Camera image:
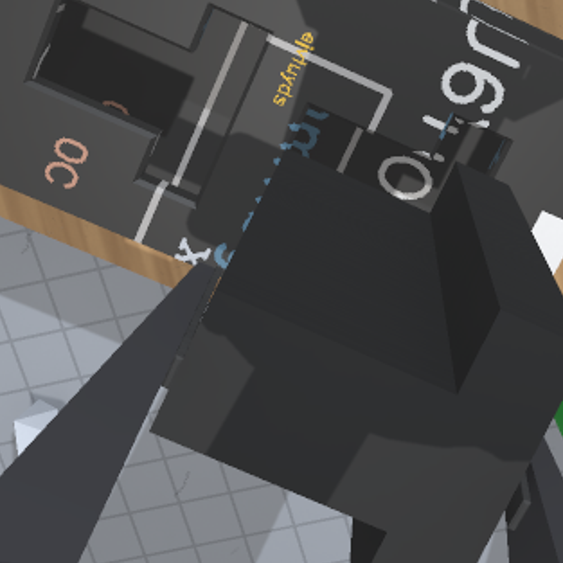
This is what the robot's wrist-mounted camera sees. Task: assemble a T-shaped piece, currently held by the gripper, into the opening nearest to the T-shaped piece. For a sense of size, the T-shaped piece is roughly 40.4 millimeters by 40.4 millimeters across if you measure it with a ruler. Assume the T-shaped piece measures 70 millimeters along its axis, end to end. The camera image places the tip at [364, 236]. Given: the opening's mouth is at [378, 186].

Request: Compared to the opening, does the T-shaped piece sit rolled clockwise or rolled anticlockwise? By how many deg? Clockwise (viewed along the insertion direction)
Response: 0 deg
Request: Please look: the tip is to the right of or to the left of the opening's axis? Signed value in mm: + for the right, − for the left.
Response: -1.7
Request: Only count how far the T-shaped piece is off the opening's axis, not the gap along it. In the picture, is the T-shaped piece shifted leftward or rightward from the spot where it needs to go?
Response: It's shifted leftward.
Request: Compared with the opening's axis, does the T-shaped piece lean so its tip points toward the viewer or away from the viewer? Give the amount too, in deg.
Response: 6 deg away
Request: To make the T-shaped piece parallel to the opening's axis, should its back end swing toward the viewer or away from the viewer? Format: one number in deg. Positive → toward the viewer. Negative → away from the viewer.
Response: -6
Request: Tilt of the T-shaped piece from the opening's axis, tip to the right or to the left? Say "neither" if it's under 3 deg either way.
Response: neither
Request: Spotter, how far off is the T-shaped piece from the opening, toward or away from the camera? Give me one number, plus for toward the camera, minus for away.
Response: +2.0 mm
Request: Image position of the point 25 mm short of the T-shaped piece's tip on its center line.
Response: [360, 285]
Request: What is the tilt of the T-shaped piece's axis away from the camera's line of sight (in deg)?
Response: 18
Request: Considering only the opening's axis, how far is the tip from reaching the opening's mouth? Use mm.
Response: 31.2 mm
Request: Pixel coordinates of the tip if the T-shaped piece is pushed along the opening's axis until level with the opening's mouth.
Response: [372, 177]
